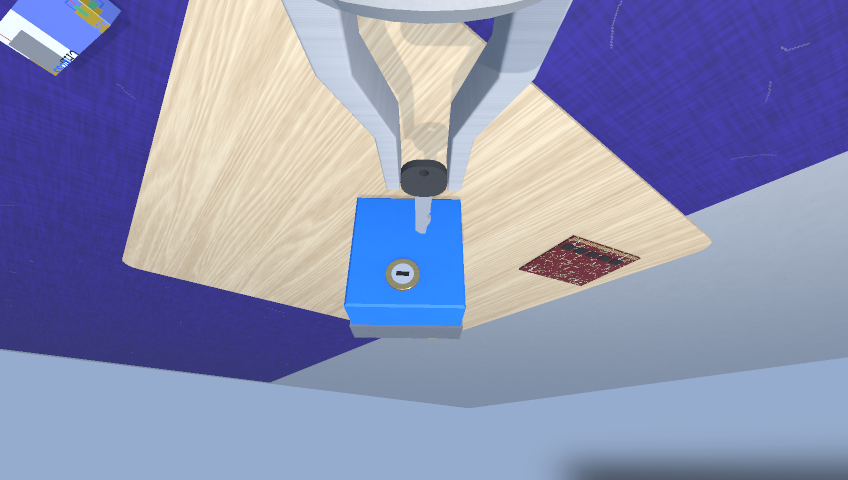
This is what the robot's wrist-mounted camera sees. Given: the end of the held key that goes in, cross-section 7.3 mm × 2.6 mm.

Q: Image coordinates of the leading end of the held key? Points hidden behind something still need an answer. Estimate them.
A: (423, 231)
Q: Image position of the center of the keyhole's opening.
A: (402, 273)
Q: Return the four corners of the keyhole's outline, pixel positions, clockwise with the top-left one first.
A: (396, 271), (409, 271), (409, 275), (396, 275)
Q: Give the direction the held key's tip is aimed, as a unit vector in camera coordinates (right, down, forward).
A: [-0.01, 0.51, 0.86]
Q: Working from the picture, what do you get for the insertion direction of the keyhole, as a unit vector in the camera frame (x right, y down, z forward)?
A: [-0.01, 0.51, 0.86]
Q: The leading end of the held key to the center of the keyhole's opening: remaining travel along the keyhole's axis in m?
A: 0.0437 m
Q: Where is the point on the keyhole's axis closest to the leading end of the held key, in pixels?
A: (399, 234)
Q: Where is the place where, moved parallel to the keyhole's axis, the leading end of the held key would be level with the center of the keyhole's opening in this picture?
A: (422, 270)
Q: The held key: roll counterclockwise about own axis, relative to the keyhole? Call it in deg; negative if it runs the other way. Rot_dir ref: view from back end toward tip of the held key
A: 0
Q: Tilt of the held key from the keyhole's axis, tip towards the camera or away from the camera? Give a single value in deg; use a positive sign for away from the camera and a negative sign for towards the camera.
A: 0
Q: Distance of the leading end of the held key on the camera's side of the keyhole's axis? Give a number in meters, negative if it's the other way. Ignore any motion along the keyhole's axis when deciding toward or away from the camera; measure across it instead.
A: -0.0017
